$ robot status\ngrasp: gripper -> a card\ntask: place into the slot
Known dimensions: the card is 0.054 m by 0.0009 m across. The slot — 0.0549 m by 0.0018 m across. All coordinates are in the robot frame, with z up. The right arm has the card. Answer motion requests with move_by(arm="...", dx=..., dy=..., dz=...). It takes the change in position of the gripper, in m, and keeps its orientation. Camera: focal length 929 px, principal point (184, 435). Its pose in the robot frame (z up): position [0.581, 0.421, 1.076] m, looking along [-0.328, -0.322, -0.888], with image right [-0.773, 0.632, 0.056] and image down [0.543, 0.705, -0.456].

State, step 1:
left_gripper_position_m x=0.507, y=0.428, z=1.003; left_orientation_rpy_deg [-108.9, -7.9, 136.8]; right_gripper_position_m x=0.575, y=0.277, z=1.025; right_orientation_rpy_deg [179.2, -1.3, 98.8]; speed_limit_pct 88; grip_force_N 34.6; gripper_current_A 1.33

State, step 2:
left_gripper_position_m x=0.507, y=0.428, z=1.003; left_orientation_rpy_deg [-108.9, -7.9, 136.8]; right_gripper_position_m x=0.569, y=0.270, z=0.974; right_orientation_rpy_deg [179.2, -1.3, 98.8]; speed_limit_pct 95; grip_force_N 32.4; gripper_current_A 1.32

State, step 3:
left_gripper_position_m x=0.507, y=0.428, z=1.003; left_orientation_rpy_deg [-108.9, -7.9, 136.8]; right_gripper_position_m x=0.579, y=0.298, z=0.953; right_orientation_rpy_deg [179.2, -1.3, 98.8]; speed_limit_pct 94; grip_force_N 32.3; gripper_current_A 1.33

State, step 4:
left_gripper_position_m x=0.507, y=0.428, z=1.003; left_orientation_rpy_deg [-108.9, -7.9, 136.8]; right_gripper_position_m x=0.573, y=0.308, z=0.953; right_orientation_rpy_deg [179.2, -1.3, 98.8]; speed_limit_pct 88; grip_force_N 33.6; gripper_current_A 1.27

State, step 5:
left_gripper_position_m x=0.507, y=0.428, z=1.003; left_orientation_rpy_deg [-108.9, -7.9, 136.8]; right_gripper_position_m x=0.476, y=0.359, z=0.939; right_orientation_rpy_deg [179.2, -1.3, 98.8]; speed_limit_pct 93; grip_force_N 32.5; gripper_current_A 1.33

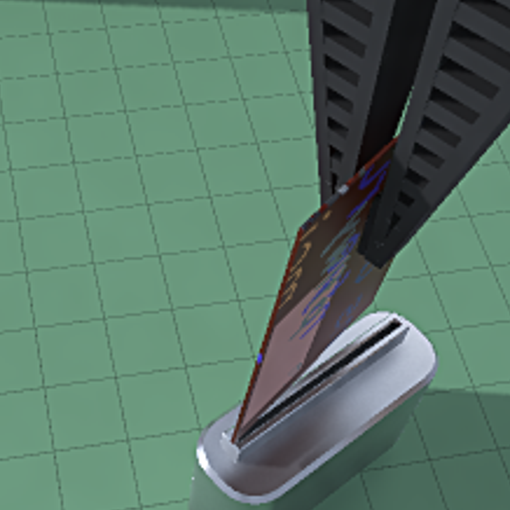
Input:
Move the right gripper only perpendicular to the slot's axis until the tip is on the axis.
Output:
move_by(arm="right", dx=-0.004, dy=0.003, dz=0.000)
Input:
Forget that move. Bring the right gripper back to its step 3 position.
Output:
move_by(arm="right", dx=0.103, dy=-0.061, dz=0.014)
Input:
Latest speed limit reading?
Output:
93%
